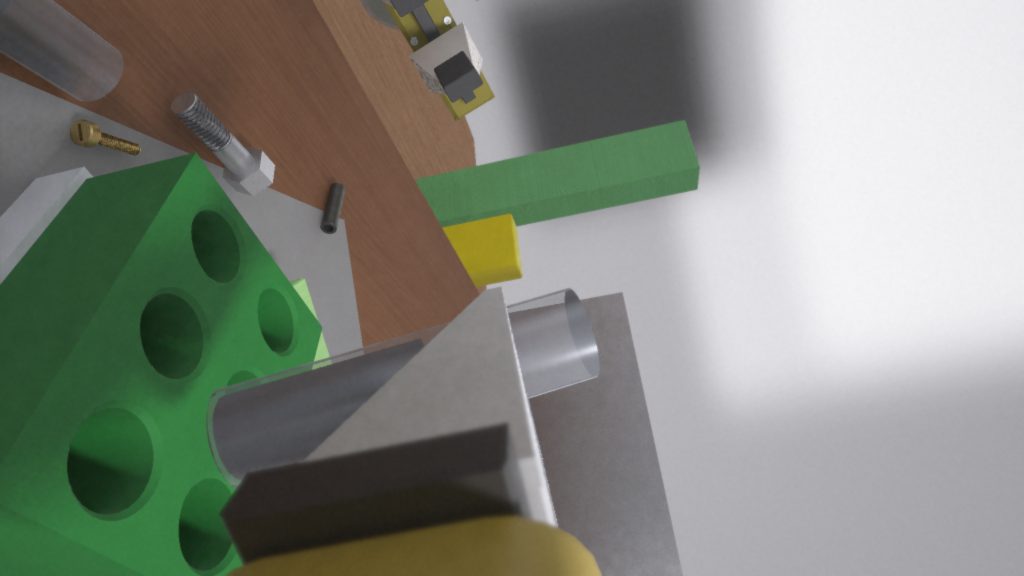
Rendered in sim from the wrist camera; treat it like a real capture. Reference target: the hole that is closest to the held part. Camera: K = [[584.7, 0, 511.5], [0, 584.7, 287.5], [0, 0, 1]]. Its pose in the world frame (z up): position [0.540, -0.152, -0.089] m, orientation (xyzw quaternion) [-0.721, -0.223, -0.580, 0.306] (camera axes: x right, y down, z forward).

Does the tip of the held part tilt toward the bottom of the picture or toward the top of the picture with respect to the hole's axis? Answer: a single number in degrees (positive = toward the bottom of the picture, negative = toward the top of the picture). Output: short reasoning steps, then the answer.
Tip at [227, 439]
50 mm back along its center line: [404, 385]
If it were straight, that would be at [398, 411]
The difference has a component of 25.3 px toward the top of the picture
At about 3.66 px/mm, that's 25.3 / 3.66 = 6.9 mm
Its tail end leans asin(6.9 / 50) = 8° that way, so its tip points toward the bottom of the picture
Answer: 8
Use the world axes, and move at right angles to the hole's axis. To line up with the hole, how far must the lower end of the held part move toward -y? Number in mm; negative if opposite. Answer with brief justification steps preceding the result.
Move toward the bottom of the picture ≈ 0.5 mm, along [0.57, -0.82, 0.00]
Move further from the camera ≈ -1.0 mm, along [0.82, 0.57, 0.00]
y: 0.5 × -0.82 + -1.0 × 0.57 = -1.0 mm
Answer: 1.0
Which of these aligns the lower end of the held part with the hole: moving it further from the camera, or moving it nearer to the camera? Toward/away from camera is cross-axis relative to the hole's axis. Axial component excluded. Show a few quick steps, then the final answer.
Tip at [227, 439], hole at [119, 458]
Gap along the axis ≈ 32.9 mm
Pushed straight in, it lands at [122, 456]
Its miss has a component of 3.1 px further from the camera
Scale that way ≈ 2.93 px/mm
Offset = 3.1 / 2.93 = 1.1 mm
Answer: Nearer
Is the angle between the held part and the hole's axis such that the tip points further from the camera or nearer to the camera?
Nearer
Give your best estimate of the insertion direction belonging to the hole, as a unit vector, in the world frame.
[0.00, 0.00, -1.00]
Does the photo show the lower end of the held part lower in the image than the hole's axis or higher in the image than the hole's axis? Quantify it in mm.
Higher, 0.5 mm
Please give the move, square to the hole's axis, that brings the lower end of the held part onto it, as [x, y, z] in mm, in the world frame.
[-0.6, -1.0, 0.0]
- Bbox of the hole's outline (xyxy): [73, 406, 158, 513]
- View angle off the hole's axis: 47°
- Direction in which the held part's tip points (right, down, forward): [-0.95, 0.27, -0.14]
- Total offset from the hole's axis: 1.2 mm
